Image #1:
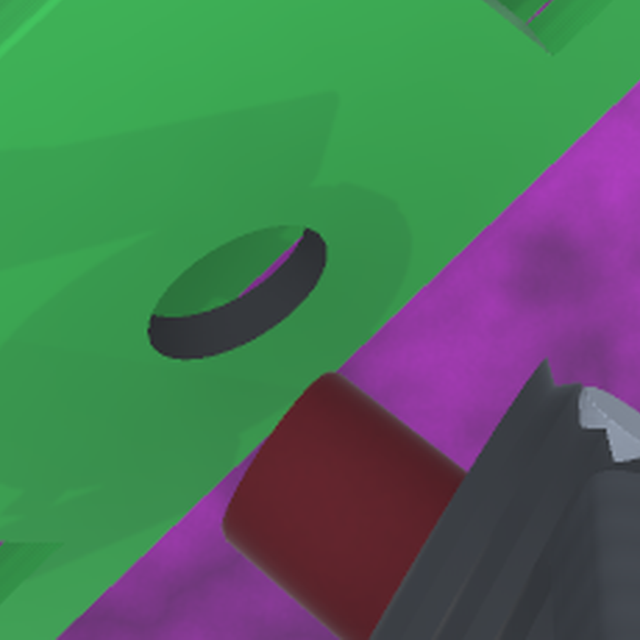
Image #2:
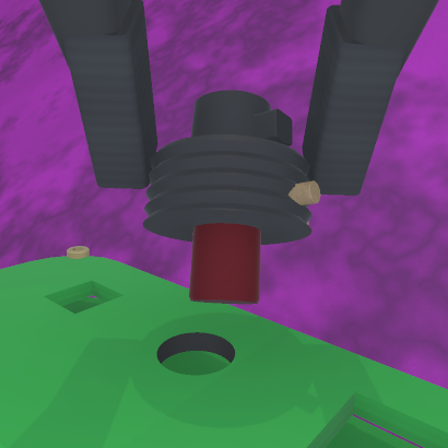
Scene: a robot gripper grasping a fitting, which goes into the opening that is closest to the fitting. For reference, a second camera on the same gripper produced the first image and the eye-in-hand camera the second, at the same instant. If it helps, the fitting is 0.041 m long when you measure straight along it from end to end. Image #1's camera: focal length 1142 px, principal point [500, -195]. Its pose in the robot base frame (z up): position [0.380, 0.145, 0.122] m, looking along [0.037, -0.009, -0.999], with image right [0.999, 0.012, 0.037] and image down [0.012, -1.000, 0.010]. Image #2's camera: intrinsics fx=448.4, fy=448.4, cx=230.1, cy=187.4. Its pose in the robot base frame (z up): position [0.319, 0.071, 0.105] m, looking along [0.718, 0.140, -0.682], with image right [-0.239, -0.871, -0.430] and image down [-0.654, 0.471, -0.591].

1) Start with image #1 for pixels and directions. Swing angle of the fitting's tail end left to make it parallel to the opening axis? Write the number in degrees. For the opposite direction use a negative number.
25
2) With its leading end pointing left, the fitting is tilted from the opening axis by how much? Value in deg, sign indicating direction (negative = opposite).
25
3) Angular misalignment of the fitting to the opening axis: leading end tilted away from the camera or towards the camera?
Towards
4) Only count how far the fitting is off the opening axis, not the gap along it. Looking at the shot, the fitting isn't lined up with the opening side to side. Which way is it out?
Left
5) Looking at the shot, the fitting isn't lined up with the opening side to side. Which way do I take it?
Right
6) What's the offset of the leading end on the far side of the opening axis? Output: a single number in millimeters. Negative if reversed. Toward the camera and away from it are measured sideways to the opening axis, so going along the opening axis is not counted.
5
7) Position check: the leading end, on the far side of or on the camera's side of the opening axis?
Far side
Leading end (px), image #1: [279, 449]
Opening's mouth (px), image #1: [241, 293]
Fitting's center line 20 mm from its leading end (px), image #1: [495, 626]
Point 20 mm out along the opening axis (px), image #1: [347, 528]
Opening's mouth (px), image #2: [196, 352]
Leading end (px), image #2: [224, 302]
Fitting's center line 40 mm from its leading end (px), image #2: [232, 112]
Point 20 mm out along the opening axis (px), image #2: [198, 254]
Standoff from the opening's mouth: 11 mm
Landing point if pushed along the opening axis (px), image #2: [222, 352]
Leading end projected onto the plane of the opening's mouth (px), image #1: [230, 333]
